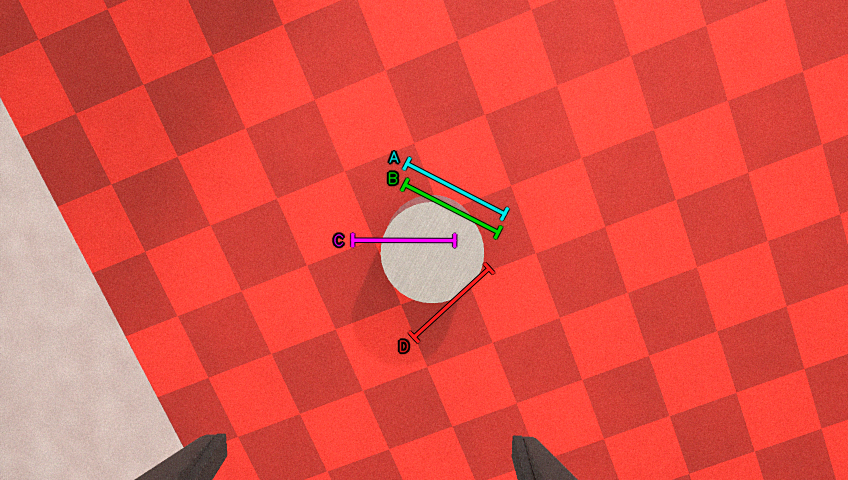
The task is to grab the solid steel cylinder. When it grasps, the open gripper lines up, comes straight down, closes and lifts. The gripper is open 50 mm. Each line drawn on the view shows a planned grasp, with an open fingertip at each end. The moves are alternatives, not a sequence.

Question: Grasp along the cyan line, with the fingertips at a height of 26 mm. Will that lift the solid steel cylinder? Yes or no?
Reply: No

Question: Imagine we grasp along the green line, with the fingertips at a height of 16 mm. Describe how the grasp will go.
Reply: It slips out as the fingers close.

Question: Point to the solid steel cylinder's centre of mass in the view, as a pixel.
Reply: (432, 246)
